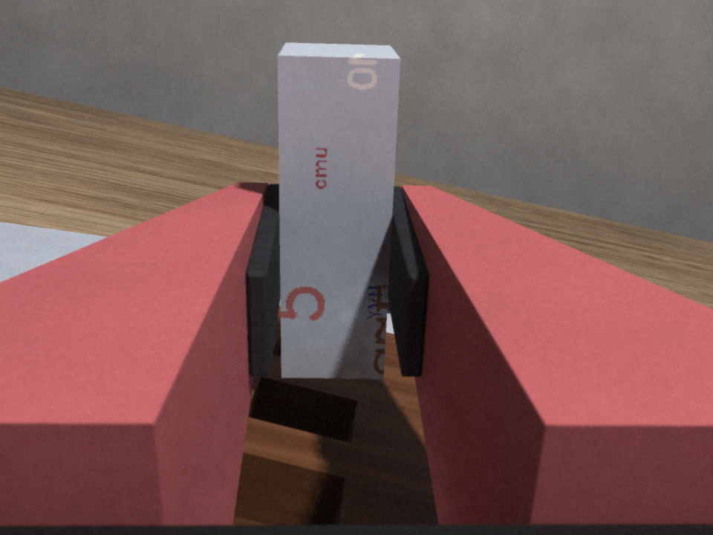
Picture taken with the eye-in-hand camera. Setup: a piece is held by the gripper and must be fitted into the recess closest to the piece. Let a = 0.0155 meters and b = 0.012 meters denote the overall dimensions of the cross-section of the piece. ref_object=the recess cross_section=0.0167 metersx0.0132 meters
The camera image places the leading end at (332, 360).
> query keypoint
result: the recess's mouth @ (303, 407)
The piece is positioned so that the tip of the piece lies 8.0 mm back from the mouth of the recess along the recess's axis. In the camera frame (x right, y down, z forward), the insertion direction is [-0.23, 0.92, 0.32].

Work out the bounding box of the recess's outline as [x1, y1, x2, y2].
[243, 376, 357, 442]

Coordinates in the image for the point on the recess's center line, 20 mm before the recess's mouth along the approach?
(331, 294)

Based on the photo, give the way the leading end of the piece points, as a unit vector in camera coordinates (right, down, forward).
[-0.03, 0.92, 0.39]

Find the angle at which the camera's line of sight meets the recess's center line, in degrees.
60°

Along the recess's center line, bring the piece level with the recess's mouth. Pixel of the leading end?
(321, 403)

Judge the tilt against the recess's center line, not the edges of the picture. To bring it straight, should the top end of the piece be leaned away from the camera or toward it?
Lean it 5 degrees away from the camera.

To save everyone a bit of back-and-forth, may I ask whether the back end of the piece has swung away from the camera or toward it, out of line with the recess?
Toward

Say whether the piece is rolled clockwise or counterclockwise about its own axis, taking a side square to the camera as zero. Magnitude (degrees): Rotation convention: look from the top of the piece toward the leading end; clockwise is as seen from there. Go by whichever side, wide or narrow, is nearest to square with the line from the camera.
counterclockwise, 1°

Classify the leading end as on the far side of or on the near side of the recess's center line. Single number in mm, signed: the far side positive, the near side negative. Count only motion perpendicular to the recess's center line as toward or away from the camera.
2.7

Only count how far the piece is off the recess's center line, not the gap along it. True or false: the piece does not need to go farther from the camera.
True

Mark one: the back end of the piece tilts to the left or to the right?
left

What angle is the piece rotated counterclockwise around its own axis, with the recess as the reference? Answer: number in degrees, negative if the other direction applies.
7

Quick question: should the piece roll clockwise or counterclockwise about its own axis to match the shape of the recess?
clockwise
